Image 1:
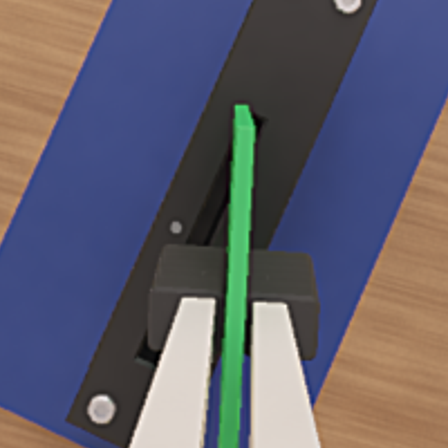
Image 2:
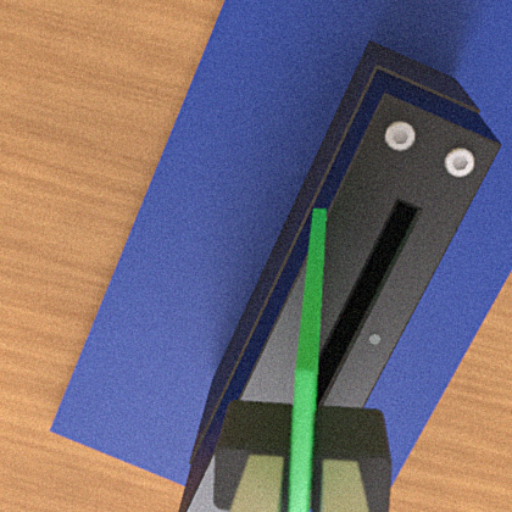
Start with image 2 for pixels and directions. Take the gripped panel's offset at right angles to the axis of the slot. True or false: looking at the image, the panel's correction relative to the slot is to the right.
True
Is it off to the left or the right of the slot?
left
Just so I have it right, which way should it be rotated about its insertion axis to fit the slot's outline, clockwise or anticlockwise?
Clockwise
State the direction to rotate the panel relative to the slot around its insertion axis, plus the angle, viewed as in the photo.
clockwise, 21°
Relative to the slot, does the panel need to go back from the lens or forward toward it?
Forward toward the lens, 1.1 mm.
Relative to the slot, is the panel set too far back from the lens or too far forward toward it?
Too far back from the lens, 1.1 mm.
